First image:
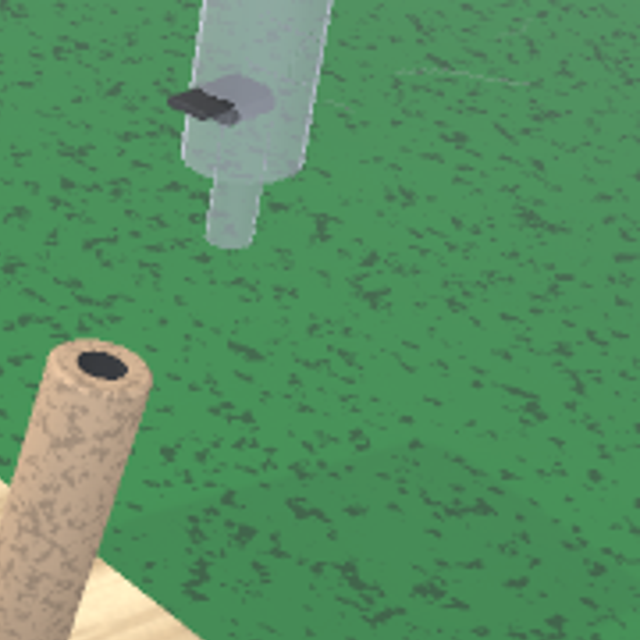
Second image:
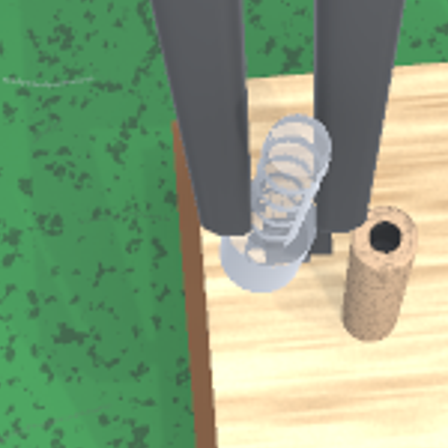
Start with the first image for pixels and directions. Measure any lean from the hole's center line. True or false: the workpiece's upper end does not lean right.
true
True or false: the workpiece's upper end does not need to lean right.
false
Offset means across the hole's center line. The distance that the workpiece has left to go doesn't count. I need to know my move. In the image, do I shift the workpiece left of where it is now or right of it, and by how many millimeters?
Left of it, 6.5 mm
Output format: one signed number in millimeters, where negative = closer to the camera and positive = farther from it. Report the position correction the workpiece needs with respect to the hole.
-15.7
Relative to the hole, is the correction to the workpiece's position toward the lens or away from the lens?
Toward the lens
